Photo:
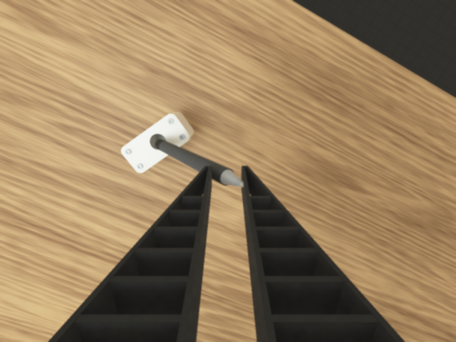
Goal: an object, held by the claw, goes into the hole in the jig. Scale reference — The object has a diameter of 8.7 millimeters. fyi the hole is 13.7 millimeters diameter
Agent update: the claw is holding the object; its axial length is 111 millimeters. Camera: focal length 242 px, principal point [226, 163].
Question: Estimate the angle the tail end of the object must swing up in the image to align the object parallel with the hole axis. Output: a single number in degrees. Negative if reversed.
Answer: 1

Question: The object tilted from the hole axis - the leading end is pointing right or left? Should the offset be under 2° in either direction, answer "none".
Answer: Left

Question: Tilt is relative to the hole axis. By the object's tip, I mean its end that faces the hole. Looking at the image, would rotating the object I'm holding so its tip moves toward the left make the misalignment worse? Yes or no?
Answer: Yes
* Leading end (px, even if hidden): [159, 144]
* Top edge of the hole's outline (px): [157, 133]
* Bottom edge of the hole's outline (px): [158, 150]
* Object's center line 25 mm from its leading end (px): [171, 150]
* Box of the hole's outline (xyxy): [149, 133, 166, 150]
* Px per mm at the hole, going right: 1.2
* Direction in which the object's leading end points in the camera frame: [-0.56, -0.23, 0.80]
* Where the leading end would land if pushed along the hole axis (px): [161, 143]
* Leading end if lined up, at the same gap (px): [156, 143]
